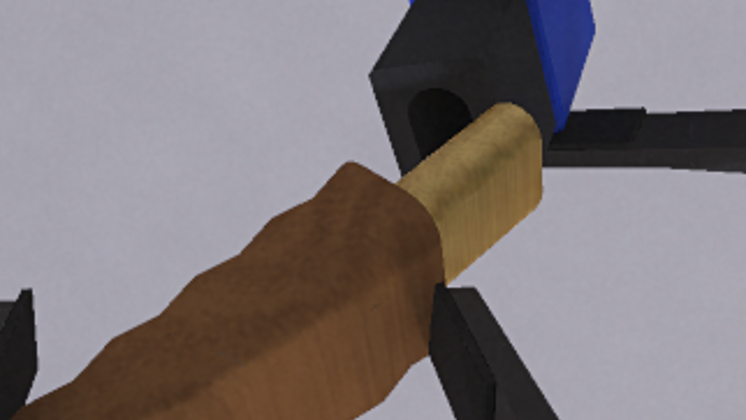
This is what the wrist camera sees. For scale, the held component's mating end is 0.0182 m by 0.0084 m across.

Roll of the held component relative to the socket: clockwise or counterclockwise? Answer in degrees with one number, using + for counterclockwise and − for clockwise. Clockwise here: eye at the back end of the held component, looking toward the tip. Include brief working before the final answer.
Across its tip, its midline runs from [496, 143] to [542, 167]
Matched to the socket, that would run from [497, 149] to [541, 161]
So it's rolled about 15° clockwise
Answer: -15
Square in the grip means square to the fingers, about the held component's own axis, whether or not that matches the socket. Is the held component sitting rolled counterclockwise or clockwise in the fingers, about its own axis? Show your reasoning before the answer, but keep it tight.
Across its tip, its midline runs from [496, 143] to [542, 167]
Square in the fingers, that would run from [496, 137] to [541, 172]
So it's rolled about 17° counterclockwise
Answer: counterclockwise
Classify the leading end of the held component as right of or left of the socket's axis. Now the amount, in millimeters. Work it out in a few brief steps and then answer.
Tip at [518, 154], socket at [448, 145]
Gap along the axis ≈ 7.0 mm
Pushed straight in, it lands at [529, 127]
Its miss has a component of 67.7 px right
Scale that way ≈ 7.07 px/mm
Offset = 67.7 / 7.07 = 9.6 mm
Answer: 9.6 mm right
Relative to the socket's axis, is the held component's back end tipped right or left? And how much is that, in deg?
24 degrees left
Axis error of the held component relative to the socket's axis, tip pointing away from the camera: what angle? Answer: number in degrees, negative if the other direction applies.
-18
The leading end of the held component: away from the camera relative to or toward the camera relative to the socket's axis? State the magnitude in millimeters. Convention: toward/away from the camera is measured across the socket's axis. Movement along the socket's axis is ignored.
8.2 mm toward
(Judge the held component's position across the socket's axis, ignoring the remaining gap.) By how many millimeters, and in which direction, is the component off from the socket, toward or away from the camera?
8.2 mm toward the camera
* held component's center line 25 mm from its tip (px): [390, 261]
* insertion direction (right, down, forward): [0.33, -0.57, 0.75]
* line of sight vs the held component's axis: 56 degrees
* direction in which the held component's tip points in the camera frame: [0.72, -0.55, 0.42]
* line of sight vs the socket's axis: 37 degrees
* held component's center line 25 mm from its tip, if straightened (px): [476, 270]
